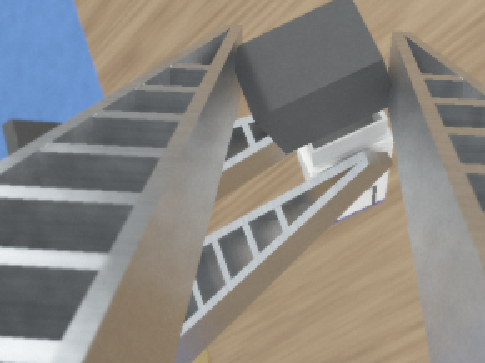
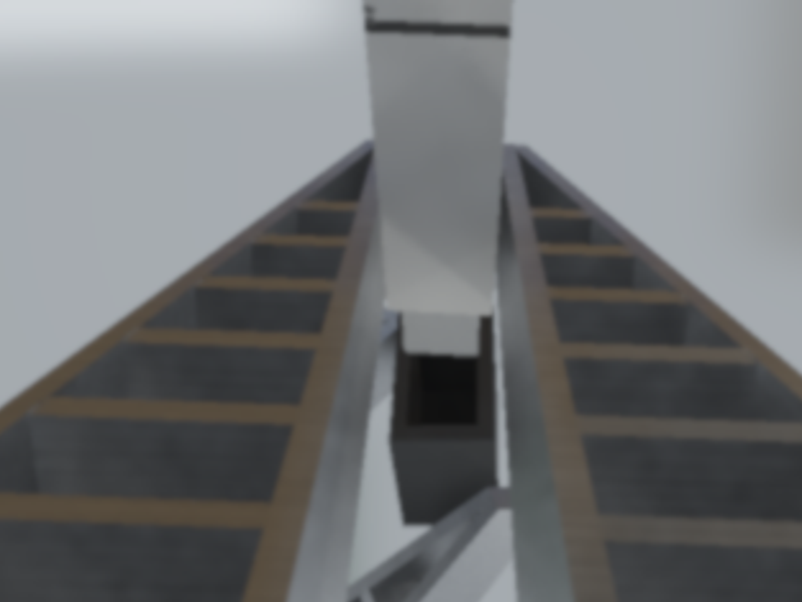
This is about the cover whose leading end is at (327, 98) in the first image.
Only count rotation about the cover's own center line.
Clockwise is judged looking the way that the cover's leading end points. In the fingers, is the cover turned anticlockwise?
yes
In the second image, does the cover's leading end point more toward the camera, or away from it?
toward
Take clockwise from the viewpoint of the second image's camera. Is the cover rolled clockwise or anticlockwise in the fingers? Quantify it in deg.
24.8° clockwise
